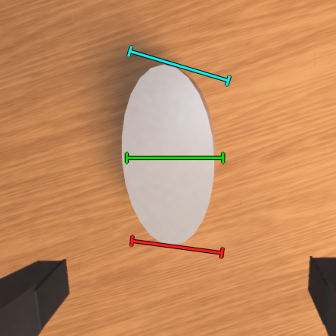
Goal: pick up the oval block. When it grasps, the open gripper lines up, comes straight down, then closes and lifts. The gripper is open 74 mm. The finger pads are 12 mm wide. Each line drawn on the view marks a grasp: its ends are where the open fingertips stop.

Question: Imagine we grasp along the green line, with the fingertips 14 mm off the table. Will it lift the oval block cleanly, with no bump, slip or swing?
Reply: Yes.
